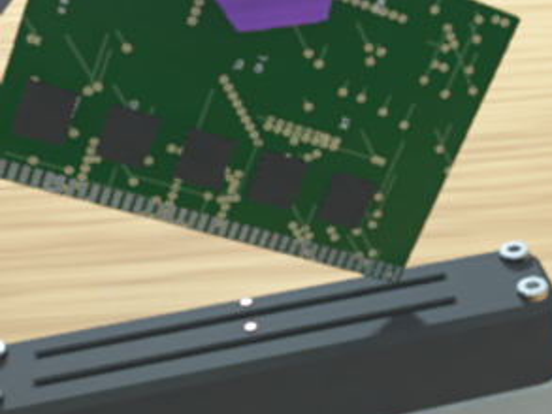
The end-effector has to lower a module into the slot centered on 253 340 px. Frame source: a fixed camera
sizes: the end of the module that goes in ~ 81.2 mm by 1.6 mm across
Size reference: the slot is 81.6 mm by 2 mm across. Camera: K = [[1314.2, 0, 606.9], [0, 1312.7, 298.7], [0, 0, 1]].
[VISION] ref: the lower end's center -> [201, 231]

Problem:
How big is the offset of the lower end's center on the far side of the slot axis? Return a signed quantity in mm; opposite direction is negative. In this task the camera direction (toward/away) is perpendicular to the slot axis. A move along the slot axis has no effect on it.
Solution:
6.8
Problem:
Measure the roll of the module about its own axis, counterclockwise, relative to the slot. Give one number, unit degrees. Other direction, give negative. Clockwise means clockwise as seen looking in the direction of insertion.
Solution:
0
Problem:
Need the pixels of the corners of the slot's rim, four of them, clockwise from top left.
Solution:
[43, 378], [446, 299], [448, 304], [43, 384]
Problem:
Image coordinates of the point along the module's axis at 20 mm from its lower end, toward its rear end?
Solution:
[237, 141]
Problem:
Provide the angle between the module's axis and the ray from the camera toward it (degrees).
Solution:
64
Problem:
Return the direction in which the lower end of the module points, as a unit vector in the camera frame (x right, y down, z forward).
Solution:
[-0.44, 0.82, 0.37]
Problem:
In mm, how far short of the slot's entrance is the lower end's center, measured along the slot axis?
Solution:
22.6 mm
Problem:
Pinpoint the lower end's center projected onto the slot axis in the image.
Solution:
[232, 243]
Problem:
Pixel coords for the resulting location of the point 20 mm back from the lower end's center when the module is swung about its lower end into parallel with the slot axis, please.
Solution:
[180, 137]
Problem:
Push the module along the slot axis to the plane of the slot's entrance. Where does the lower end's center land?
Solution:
[223, 327]
